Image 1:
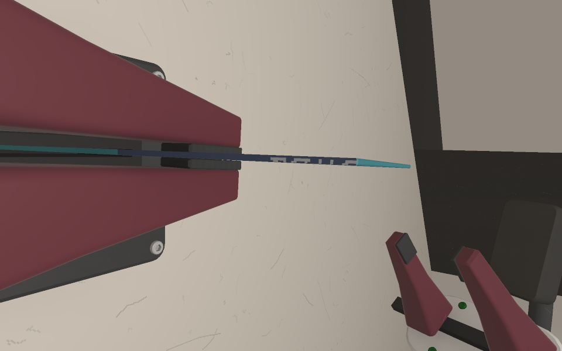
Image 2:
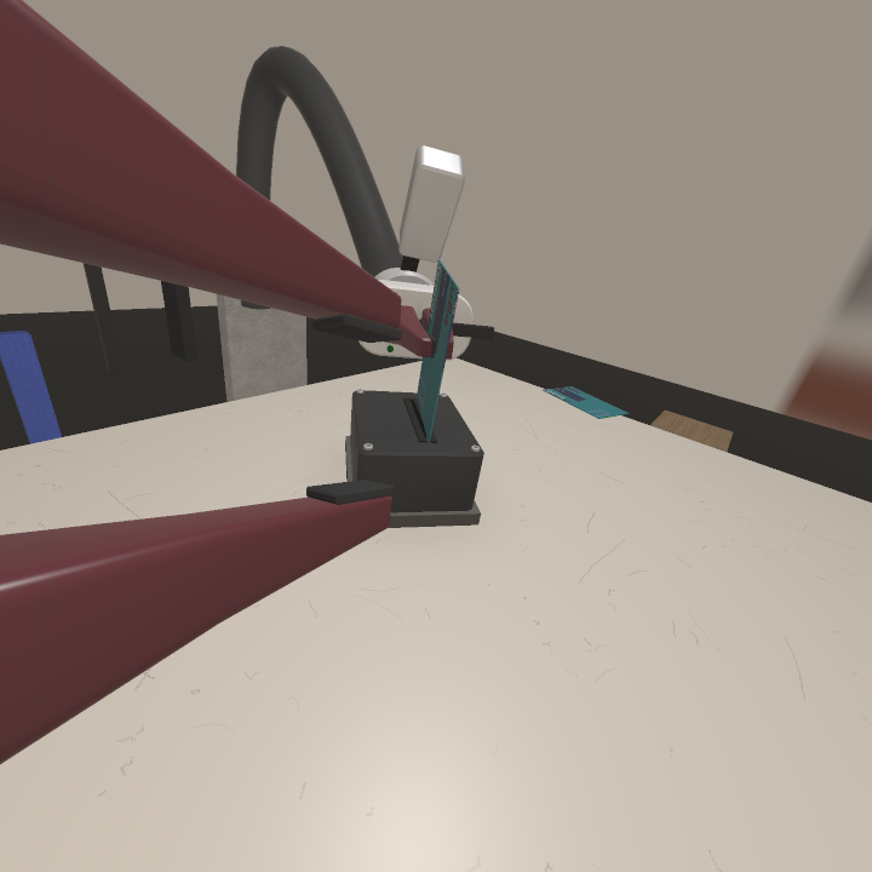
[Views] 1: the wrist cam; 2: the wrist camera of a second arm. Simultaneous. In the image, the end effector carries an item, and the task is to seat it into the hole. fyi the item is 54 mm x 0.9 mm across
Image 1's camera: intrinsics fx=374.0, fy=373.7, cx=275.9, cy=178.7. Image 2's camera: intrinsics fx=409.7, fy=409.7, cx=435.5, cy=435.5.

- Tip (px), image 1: (82, 151)
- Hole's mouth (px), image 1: (42, 152)
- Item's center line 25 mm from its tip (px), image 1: (148, 154)
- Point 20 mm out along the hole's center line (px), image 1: (81, 154)
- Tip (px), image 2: (422, 417)
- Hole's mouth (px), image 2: (418, 416)
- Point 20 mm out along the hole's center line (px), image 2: (422, 387)
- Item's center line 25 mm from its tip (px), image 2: (428, 381)
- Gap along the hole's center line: 3.9 mm
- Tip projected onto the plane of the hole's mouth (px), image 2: (421, 423)
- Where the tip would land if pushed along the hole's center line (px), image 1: (75, 151)
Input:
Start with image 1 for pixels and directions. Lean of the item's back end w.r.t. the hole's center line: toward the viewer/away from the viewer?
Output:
Away
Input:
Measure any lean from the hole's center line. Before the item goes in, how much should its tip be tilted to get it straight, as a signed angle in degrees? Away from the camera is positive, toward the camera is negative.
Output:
+8°
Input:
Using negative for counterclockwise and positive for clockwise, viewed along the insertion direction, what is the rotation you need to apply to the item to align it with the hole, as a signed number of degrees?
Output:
-2°
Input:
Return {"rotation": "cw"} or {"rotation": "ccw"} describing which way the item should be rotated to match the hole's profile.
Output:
{"rotation": "ccw"}
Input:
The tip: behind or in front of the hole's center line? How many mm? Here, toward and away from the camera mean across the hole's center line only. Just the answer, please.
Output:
9.0 mm behind
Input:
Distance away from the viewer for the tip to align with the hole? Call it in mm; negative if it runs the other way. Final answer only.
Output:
-9.0
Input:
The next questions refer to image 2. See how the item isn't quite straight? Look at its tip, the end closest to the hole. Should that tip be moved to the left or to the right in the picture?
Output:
Right
